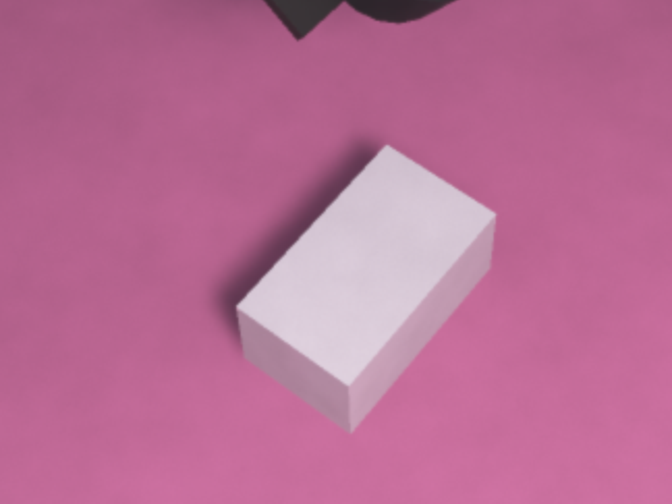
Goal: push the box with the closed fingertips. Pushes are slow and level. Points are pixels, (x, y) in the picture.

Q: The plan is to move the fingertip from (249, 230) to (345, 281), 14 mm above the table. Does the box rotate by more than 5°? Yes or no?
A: No
